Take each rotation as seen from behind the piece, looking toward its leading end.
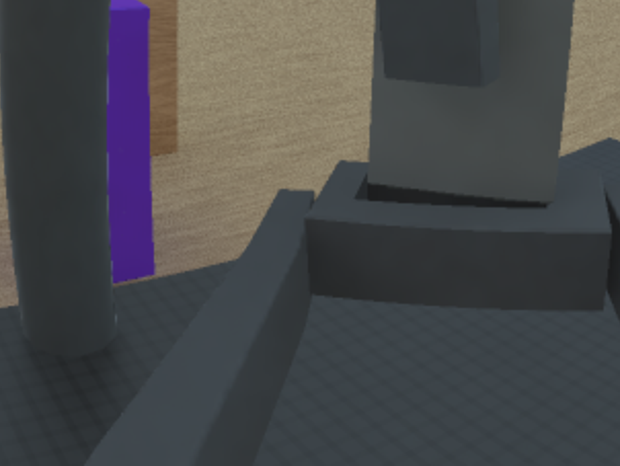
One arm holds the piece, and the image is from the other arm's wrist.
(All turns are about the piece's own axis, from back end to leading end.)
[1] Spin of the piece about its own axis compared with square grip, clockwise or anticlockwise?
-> anticlockwise

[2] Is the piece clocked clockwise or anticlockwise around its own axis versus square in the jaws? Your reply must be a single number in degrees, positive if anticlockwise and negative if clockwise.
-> +19
